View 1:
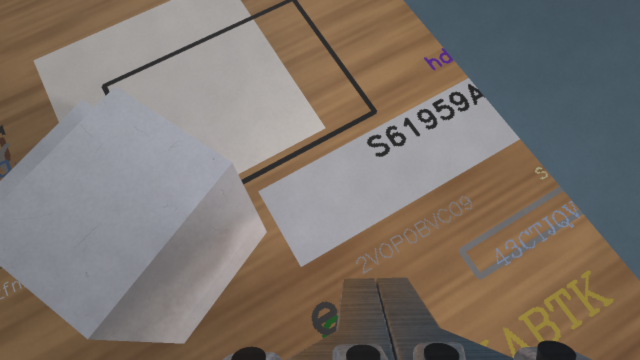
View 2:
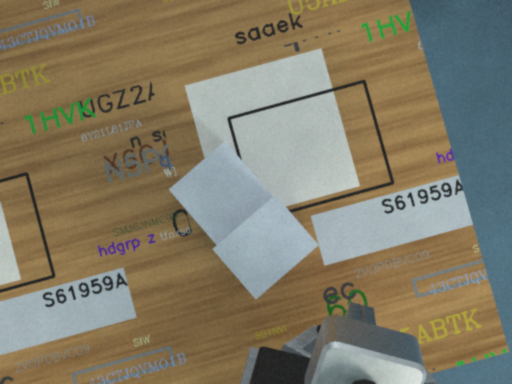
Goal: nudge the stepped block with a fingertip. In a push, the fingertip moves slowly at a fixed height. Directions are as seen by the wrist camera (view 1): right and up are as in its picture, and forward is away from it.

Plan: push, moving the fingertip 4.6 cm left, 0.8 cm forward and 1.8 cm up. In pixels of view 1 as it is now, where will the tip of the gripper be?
[157, 217]

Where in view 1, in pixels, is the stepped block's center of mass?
[137, 220]

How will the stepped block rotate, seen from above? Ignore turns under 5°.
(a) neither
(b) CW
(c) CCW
a

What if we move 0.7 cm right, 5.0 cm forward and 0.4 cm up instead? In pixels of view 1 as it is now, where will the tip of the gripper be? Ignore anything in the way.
[378, 252]

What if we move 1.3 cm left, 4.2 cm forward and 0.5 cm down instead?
[311, 286]
